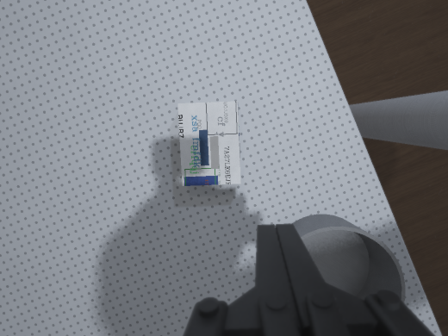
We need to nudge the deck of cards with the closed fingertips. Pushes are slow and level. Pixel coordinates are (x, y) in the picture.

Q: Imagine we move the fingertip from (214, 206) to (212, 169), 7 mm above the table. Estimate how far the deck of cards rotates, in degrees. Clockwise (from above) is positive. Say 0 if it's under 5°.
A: 0
